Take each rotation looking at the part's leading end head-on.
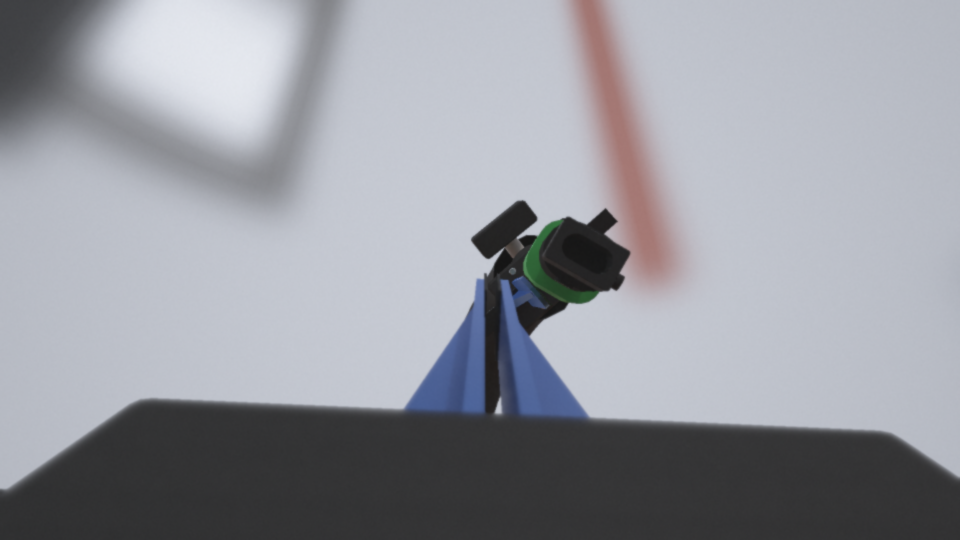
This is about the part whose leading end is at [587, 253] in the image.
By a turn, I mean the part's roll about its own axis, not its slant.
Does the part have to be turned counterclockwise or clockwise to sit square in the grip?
Clockwise
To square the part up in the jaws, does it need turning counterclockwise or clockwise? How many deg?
Clockwise, 18.3°
